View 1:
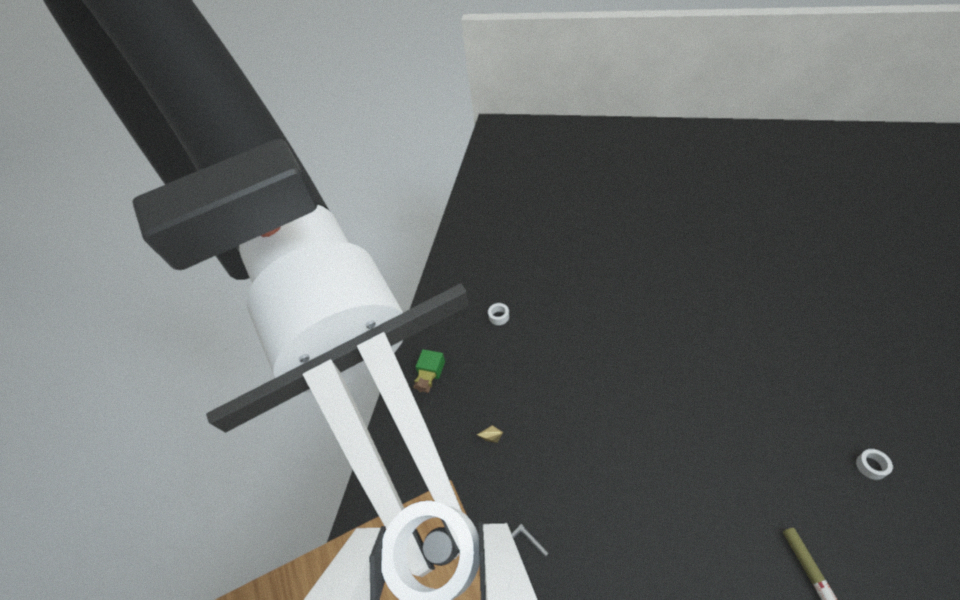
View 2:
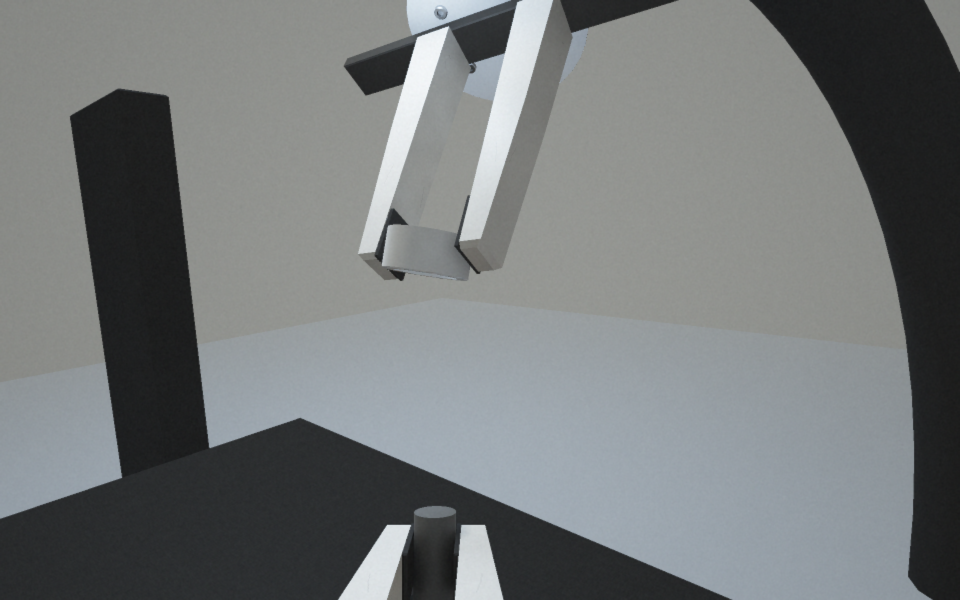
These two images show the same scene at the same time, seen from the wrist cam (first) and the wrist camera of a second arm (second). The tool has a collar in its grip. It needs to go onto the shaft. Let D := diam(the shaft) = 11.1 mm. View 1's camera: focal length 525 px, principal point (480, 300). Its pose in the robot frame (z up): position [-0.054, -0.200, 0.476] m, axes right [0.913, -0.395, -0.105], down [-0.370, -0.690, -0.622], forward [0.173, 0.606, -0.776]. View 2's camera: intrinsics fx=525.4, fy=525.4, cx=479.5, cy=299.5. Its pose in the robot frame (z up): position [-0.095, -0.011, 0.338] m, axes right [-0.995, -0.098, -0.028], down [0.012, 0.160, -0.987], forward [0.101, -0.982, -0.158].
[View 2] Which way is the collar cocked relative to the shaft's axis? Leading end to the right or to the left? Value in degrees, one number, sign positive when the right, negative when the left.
-8
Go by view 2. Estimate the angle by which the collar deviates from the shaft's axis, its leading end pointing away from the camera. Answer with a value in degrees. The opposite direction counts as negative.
7
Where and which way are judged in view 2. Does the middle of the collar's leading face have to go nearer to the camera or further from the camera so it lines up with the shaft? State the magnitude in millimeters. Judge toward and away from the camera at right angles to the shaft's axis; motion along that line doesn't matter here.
Nearer, 2.5 mm
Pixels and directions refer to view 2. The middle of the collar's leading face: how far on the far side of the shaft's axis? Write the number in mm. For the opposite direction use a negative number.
2.5
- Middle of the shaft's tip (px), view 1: (437, 547)
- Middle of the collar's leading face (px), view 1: (437, 552)
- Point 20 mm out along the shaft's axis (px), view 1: (433, 548)
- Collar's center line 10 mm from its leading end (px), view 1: (427, 552)
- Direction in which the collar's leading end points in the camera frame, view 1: [0.18, 0.41, 0.89]
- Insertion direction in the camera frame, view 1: [-0.01, 0.41, 0.91]
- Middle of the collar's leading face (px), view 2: (425, 274)
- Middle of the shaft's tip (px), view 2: (435, 511)
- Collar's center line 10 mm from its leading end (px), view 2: (430, 239)
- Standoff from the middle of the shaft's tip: 63.7 mm
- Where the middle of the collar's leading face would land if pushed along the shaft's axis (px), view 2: (422, 509)
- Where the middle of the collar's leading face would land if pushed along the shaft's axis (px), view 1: (448, 547)
